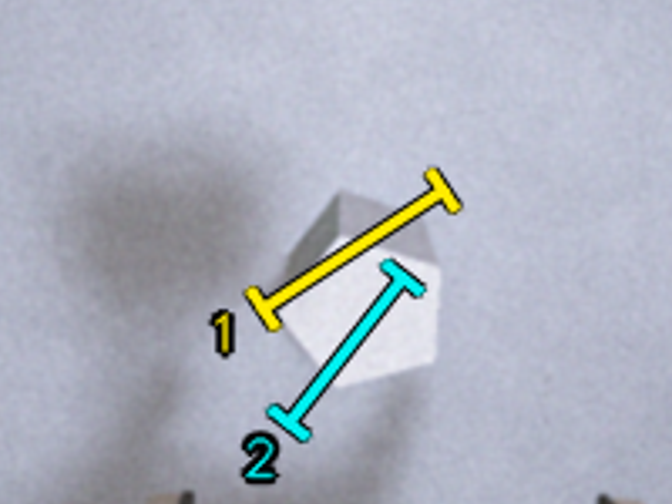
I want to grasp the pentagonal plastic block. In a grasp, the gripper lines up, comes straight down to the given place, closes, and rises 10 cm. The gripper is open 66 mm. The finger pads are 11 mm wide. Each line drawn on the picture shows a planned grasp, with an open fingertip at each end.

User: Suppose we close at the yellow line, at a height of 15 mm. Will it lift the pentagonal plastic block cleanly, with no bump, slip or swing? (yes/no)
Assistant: yes
